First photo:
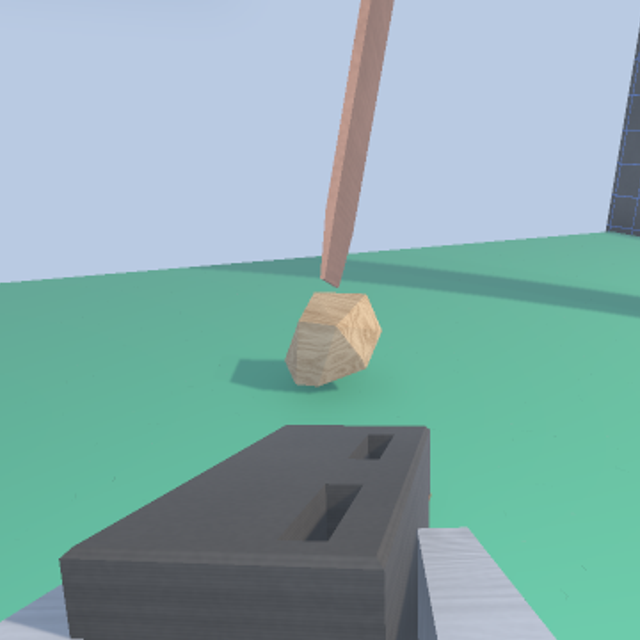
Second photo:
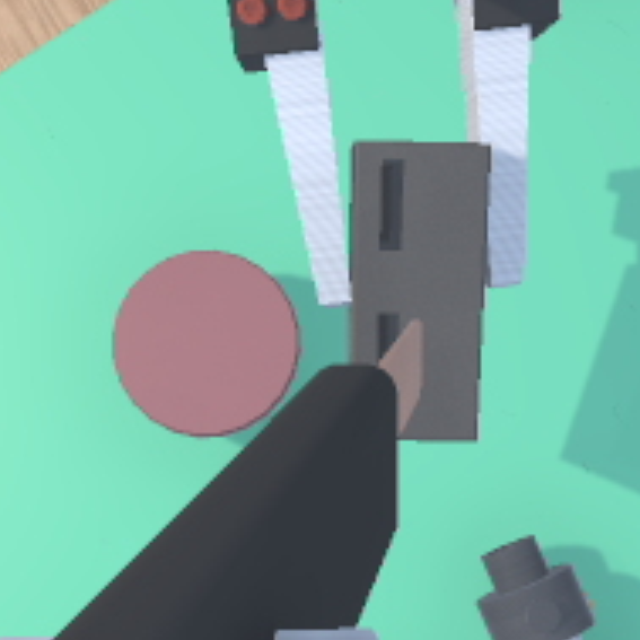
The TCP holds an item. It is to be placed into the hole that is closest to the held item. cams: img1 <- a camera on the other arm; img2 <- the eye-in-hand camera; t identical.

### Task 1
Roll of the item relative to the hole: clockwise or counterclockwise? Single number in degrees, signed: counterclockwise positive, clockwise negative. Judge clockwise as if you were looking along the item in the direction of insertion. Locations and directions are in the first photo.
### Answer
+2
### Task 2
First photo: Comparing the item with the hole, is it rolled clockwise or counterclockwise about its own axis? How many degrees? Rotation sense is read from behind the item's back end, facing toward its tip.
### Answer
2 deg counterclockwise
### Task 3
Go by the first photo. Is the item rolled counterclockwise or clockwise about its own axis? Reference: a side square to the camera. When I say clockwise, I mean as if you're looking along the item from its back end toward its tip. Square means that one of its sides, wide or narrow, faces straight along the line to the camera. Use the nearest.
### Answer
Clockwise
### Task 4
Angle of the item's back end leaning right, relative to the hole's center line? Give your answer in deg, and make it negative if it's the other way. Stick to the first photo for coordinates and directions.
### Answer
+12
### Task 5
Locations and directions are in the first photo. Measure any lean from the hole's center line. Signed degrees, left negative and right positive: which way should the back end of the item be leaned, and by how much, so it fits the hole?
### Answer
-12°
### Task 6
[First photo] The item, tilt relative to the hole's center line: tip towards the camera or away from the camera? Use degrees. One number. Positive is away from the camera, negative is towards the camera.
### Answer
-1
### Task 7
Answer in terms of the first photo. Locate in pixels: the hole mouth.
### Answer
(373, 445)
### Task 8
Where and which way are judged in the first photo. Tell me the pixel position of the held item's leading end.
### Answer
(330, 283)
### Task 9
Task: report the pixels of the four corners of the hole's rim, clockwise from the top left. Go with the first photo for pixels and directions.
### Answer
(368, 434), (394, 434), (379, 459), (346, 458)
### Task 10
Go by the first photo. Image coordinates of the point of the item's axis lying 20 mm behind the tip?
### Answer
(356, 127)
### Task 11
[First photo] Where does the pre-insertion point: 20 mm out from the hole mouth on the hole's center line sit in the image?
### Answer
(370, 309)
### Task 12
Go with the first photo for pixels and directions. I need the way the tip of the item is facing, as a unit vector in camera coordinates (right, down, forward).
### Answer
[-0.20, 0.96, 0.17]
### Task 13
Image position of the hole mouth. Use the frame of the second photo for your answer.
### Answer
(387, 355)
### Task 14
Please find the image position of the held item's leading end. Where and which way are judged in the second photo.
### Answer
(420, 351)
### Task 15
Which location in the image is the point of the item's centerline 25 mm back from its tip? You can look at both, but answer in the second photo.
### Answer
(402, 380)
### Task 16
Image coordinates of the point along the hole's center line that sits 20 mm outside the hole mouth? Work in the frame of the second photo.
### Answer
(393, 371)
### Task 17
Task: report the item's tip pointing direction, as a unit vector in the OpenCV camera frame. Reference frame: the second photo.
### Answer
[0.17, -0.29, 0.94]
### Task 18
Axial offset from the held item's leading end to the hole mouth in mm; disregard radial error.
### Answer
23.4 mm
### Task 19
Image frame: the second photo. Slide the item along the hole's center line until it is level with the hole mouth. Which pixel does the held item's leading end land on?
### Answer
(411, 335)
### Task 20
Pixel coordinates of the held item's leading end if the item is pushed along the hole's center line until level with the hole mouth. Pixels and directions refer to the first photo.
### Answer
(335, 451)
